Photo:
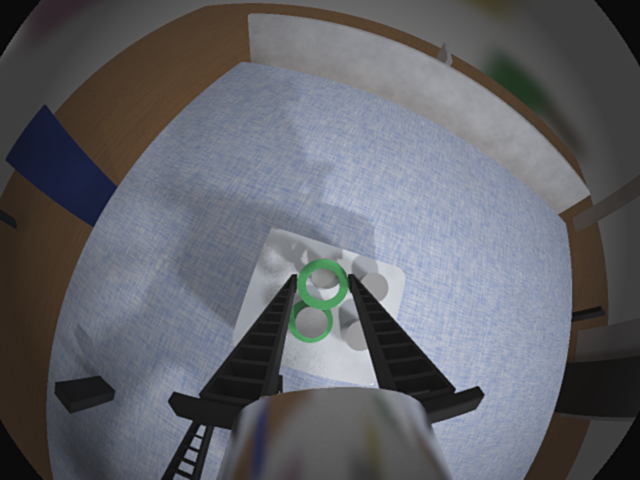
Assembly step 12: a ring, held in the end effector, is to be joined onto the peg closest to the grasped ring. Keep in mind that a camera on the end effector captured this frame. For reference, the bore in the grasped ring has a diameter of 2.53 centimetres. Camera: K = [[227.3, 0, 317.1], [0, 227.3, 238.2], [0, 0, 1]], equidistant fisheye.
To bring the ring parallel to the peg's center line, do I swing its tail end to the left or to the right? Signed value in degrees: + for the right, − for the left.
5
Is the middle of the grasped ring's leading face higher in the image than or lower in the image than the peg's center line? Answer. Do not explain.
Lower
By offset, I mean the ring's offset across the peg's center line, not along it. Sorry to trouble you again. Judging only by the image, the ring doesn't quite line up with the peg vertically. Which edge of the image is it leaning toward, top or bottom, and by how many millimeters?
Bottom, 9.6 mm
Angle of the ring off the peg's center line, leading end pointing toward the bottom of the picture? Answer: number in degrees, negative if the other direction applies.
6
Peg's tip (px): [327, 273]
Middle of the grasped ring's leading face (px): [322, 284]
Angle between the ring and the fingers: 35°
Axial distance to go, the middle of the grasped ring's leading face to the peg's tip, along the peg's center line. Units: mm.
Unclear when looking along the axis: roughly 0 to 12 mm. A side view would settle it.
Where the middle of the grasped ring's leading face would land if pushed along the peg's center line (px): [322, 285]
